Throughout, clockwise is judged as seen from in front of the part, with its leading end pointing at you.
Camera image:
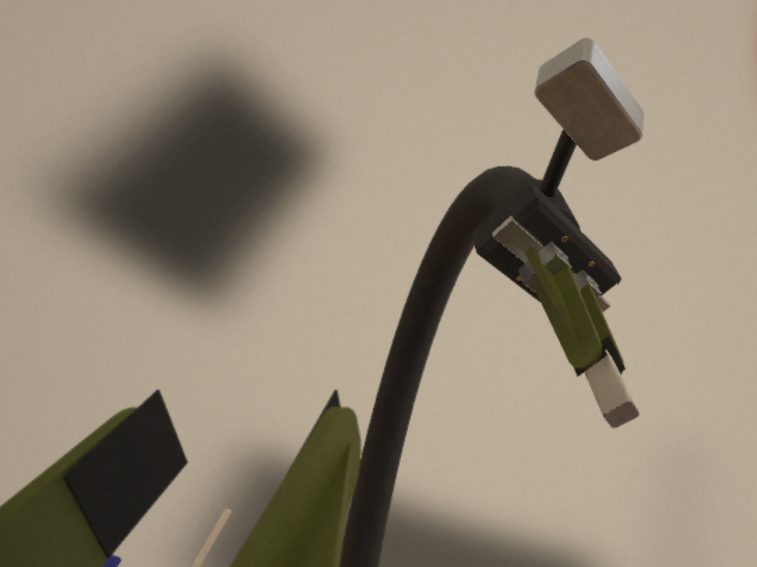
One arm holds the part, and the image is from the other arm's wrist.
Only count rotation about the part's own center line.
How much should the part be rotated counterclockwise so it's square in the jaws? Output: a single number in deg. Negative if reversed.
12.9

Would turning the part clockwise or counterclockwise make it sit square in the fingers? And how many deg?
counterclockwise, 12.9°
